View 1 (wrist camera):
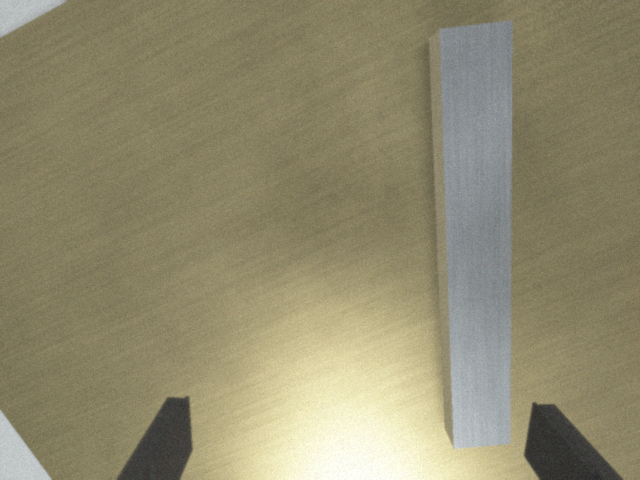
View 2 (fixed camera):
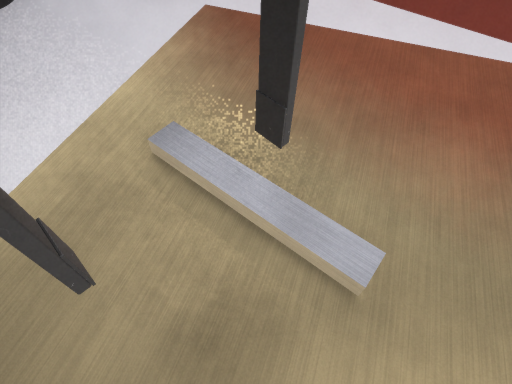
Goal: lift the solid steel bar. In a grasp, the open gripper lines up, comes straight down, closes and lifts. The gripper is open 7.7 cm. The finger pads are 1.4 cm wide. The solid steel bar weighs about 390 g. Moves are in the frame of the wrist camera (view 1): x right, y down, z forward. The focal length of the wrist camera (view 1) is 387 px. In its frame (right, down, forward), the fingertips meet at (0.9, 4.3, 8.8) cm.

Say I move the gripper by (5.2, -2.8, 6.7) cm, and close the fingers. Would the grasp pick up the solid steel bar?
Yes.

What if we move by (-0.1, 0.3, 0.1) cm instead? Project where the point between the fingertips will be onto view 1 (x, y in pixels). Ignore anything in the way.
(354, 437)

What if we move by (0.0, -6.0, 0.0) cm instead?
(359, 165)

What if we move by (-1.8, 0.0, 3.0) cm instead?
(289, 378)

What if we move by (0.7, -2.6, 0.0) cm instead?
(388, 312)

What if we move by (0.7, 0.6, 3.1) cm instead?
(370, 395)

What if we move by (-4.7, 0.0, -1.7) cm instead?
(113, 471)

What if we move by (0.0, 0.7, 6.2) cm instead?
(343, 367)

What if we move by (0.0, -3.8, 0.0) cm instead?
(359, 260)
